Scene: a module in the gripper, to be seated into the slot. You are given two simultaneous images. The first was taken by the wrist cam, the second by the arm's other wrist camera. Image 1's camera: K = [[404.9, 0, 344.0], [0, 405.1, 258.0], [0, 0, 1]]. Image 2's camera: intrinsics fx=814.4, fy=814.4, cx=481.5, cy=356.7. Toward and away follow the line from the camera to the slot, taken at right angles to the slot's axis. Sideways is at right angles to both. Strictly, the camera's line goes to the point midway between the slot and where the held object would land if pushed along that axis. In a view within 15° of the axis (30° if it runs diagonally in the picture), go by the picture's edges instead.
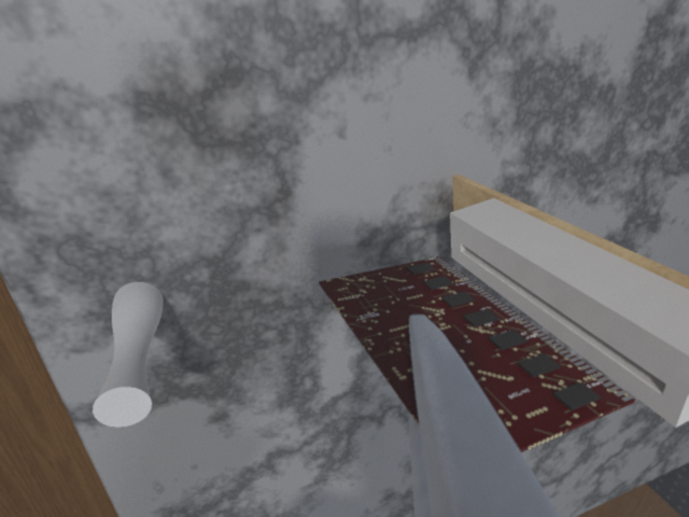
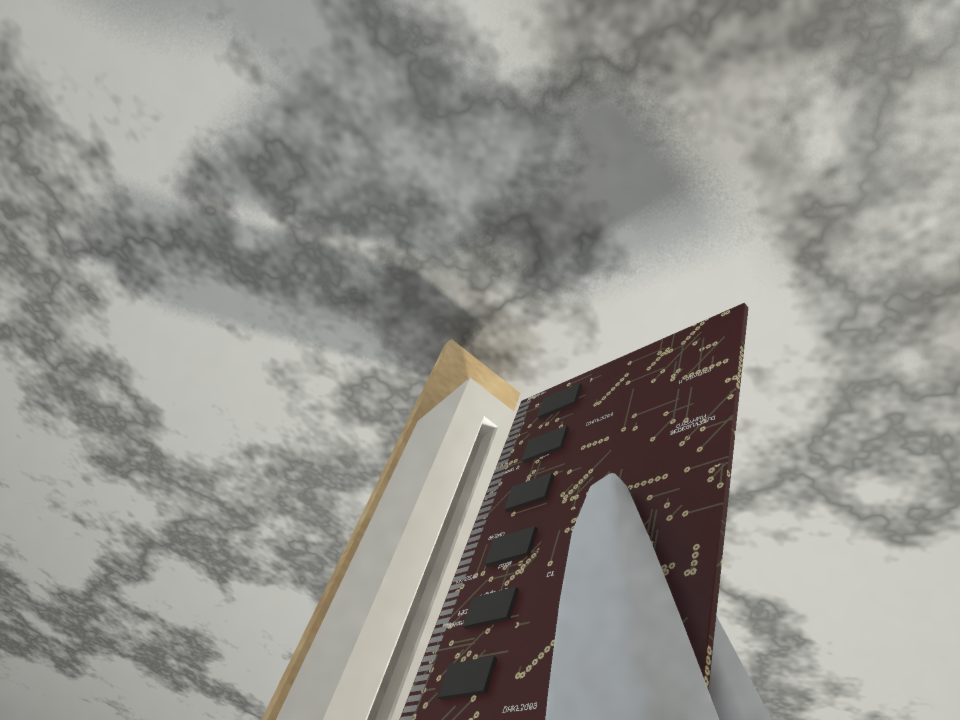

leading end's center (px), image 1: (511, 311)
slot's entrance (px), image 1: (535, 299)
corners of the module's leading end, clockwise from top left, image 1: (441, 258), (627, 392), (626, 396), (441, 261)
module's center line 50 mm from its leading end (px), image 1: (400, 342)
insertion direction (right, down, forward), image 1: [0.92, -0.31, 0.22]
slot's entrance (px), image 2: (430, 580)
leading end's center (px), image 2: (461, 564)
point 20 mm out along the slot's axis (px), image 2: (484, 548)
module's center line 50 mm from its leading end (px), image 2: (662, 506)
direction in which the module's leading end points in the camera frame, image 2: [-0.70, 0.36, 0.62]
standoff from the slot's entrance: 12.0 mm
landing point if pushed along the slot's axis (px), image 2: (429, 583)
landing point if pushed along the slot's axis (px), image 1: (536, 300)

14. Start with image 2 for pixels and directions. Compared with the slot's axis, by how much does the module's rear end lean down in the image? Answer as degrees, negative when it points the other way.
10

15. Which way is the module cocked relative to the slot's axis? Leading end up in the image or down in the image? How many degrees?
up, 10 deg

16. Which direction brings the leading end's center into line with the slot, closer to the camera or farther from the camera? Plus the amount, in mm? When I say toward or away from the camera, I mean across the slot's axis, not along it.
farther, 0.6 mm

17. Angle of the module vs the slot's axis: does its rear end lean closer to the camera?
no

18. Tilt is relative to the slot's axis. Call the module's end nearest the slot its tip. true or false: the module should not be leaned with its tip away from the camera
false
